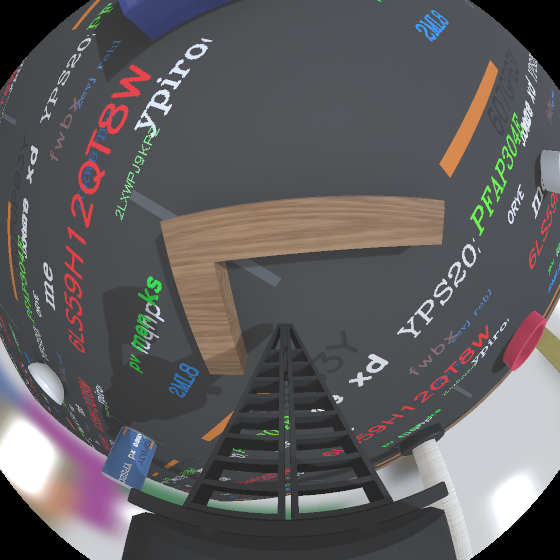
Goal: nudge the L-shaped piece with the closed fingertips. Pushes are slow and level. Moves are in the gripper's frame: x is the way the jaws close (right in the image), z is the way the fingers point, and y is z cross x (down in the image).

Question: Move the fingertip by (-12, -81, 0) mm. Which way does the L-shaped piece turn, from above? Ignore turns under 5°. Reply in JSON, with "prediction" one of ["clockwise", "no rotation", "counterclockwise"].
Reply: {"prediction": "no rotation"}

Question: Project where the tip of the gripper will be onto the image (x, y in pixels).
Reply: (254, 178)
